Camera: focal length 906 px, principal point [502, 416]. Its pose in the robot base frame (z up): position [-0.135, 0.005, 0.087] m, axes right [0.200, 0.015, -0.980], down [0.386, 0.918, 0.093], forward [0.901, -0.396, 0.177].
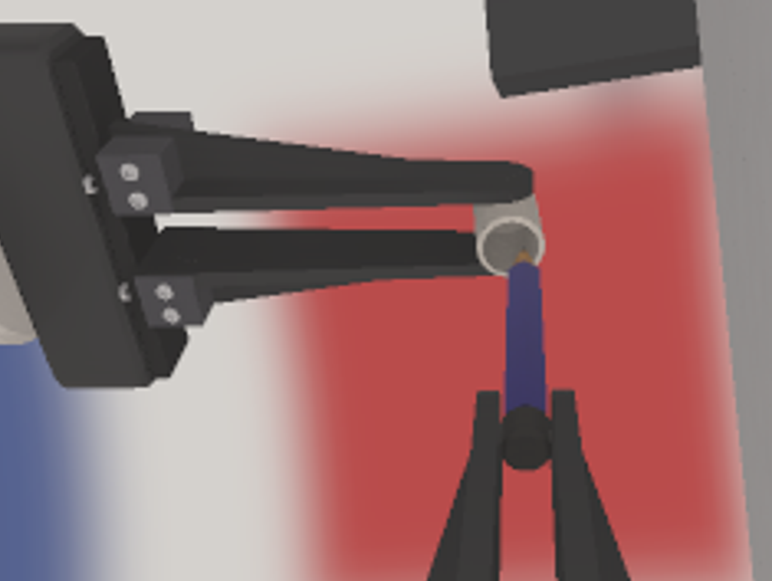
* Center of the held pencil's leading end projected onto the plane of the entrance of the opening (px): [520, 230]
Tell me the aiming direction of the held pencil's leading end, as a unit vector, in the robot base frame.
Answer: [0.56, -0.82, 0.09]
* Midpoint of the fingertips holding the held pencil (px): [525, 418]
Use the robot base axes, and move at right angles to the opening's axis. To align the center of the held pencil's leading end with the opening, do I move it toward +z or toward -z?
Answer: +z
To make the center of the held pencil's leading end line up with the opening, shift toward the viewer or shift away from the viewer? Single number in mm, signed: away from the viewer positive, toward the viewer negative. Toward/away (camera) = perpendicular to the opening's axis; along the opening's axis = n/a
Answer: 5.0
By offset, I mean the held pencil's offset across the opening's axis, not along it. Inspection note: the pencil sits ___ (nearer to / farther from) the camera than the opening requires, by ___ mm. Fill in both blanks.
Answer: Nearer to, 5.0 mm
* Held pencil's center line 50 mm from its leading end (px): [524, 335]
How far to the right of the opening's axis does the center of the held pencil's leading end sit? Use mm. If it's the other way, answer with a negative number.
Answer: 3.3
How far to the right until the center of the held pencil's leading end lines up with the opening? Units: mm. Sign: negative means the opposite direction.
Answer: -3.3
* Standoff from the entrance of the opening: 10.8 mm
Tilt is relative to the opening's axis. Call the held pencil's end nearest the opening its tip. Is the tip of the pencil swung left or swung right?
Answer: It's swung right.
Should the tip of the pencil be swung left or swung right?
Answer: It should be swung left.
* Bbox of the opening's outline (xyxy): [482, 222, 539, 273]
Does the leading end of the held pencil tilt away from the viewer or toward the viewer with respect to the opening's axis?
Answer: Away
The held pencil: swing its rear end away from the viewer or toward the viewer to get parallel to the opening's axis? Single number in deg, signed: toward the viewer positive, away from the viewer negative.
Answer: -7
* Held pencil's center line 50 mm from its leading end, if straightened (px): [542, 357]
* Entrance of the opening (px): [511, 248]
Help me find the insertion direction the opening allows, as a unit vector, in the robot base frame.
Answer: [0.45, -0.88, 0.14]
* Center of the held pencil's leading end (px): [523, 249]
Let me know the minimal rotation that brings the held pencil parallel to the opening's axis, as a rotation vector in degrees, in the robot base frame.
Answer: [-2, -2, -7]
